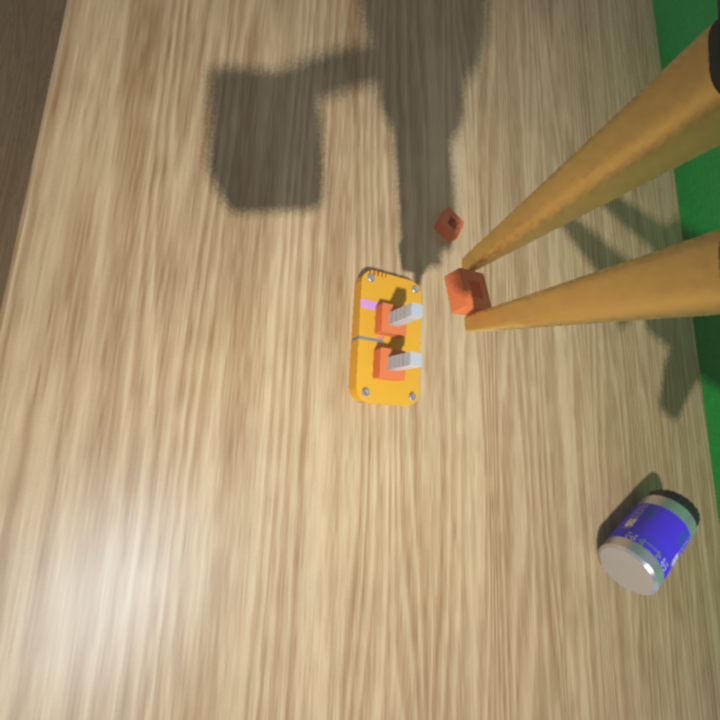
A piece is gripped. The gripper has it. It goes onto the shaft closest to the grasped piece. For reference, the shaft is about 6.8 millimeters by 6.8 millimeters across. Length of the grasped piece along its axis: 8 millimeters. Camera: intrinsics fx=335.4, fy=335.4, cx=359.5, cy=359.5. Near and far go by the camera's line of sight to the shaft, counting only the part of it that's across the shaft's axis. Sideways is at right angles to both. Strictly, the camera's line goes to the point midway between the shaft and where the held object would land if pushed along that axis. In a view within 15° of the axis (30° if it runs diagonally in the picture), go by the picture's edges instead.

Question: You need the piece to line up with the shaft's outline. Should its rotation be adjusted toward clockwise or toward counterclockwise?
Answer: It should be adjusted toward clockwise.
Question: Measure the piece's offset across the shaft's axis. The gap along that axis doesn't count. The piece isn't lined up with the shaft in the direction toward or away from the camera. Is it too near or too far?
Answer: Too near
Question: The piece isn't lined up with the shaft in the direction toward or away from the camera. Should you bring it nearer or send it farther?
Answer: Farther
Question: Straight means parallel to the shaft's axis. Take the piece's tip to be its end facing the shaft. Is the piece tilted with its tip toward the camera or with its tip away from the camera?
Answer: It's tilted 10° with its tip toward the camera.
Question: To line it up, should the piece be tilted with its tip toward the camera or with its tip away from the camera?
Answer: Tilt it 10° with its tip away from the camera.
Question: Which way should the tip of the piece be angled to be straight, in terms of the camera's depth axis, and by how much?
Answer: Away from the camera, 10°
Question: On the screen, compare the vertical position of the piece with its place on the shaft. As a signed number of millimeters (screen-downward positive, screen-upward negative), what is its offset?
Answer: +2.0 mm
